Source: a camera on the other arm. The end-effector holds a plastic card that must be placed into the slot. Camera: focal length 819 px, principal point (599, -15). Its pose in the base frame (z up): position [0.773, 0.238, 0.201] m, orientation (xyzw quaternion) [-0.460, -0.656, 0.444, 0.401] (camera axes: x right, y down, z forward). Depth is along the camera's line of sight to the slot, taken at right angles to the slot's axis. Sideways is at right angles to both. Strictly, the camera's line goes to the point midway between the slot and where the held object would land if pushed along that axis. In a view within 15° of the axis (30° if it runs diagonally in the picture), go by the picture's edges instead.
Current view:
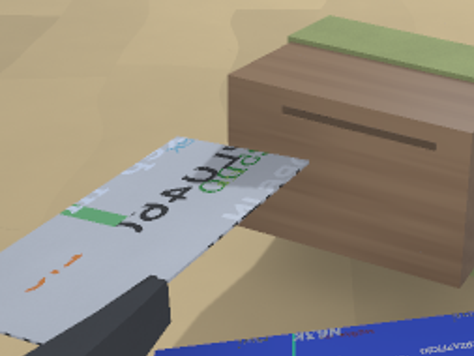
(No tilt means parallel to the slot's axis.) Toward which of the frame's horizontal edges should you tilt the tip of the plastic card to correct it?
Toward the bottom edge
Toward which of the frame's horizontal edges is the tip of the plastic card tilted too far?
Toward the top edge
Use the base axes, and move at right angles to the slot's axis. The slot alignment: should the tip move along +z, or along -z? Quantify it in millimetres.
+z, 15.8 mm
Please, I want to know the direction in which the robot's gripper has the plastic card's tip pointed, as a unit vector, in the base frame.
[-0.99, 0.05, 0.11]
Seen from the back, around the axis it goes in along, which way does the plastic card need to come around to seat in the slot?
Clockwise
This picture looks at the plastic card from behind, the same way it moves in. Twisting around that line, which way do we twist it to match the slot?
Clockwise.
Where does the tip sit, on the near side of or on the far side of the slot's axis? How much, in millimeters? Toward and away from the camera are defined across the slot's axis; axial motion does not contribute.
far side, 40.0 mm
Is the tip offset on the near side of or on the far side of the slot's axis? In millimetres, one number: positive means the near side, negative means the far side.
-40.0
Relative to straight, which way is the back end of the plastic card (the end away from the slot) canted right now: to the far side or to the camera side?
Far side
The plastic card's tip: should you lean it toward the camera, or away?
away
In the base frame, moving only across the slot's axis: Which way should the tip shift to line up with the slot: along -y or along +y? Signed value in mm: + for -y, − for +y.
-40.2
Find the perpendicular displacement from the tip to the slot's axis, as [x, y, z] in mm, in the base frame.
[0.0, 40.2, 15.8]
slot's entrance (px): (356, 128)
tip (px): (242, 148)
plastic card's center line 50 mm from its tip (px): (118, 240)
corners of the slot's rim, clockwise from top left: (281, 106), (435, 143), (434, 151), (281, 113)
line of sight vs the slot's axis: 40°
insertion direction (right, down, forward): [0.26, -0.25, 0.93]
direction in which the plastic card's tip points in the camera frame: [0.31, -0.34, 0.89]
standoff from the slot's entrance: 3.6 mm
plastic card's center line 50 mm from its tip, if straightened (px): (123, 226)
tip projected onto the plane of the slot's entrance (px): (249, 144)
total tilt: 7°
